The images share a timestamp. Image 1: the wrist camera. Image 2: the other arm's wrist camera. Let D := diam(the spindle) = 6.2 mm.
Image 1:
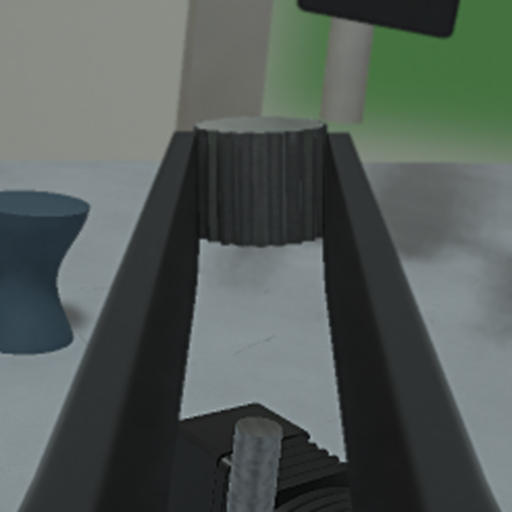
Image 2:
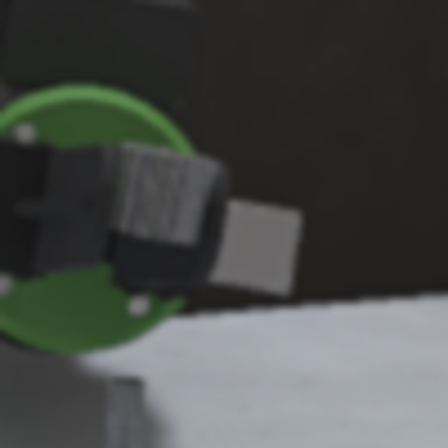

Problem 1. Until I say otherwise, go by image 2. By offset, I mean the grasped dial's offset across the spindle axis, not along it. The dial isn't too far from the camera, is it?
Yes, it is.
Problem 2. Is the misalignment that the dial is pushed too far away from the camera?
Yes
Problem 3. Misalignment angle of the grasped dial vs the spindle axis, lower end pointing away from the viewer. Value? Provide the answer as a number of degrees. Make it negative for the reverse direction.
-1
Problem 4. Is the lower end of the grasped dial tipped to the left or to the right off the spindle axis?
left
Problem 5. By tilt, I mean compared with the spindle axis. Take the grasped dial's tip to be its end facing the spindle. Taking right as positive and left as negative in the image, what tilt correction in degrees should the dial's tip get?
7°
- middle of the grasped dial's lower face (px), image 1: (261, 231)
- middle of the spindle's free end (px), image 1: (259, 427)
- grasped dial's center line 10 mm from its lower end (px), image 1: (260, 155)
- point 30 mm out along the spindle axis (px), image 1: (283, 203)
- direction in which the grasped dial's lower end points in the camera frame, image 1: [0.01, 1.00, 0.03]
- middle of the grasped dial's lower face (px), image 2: (152, 232)
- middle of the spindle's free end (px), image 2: (128, 379)
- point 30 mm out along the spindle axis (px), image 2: (140, 211)
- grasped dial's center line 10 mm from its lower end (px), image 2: (163, 175)
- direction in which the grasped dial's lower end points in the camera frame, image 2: [-0.20, 0.94, 0.28]
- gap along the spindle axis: 26.3 mm
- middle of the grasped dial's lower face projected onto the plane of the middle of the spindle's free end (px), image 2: (141, 378)
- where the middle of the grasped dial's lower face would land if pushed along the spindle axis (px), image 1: (240, 428)
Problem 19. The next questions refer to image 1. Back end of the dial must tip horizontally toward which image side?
Right
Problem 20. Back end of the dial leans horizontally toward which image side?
Left
